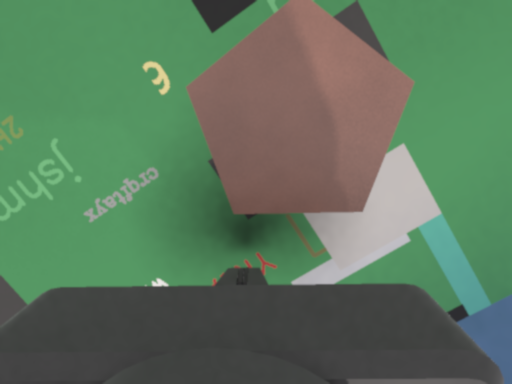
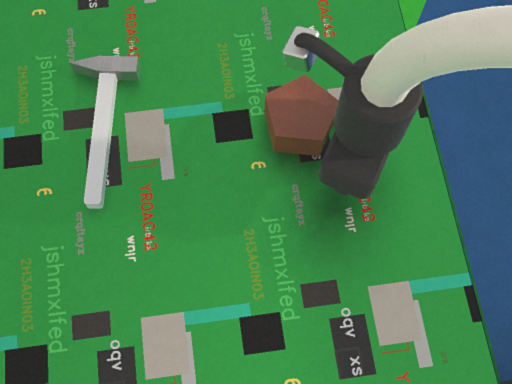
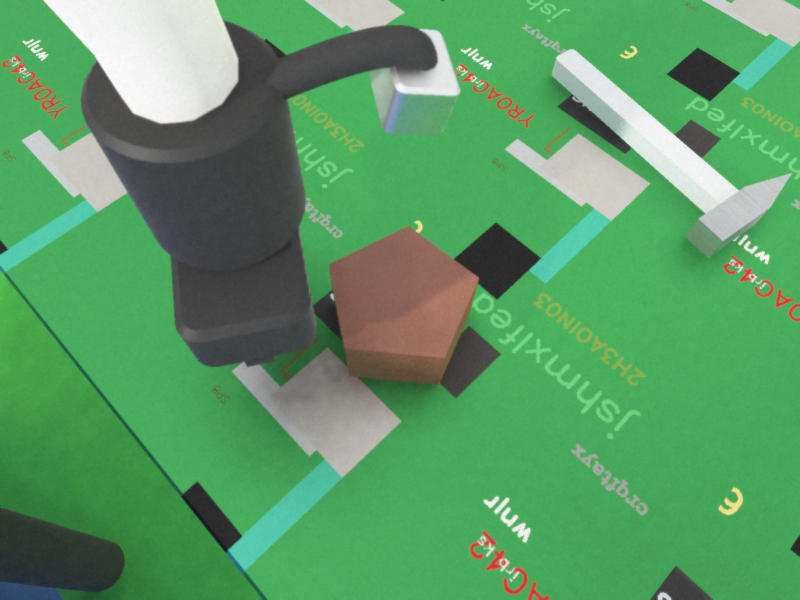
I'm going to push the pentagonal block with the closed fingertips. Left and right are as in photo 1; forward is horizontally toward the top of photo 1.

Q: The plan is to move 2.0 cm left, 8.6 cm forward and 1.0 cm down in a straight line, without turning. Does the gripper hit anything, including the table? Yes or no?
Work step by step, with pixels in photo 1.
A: Path of the gripper's tip: [244, 270] to [203, 102]
Height above the table: 1.2 cm to 0.2 cm
After 3.7 cm, a finger hits the pentagonal block at [255, 212].
Answer: Yes
